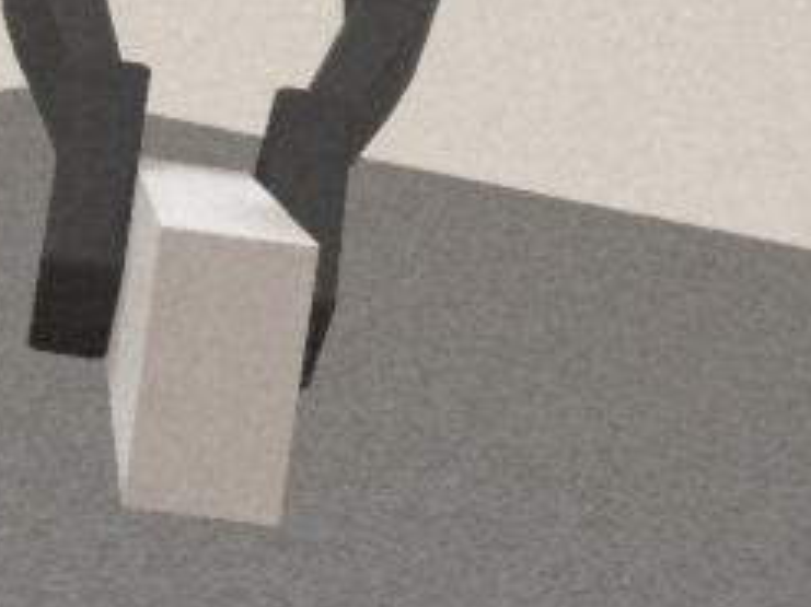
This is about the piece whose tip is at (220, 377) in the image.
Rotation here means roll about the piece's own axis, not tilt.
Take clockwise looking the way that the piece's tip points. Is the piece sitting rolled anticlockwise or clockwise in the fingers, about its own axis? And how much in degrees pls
1.3 deg clockwise

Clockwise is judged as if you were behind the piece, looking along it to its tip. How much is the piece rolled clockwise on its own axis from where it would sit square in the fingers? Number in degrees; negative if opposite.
1.3
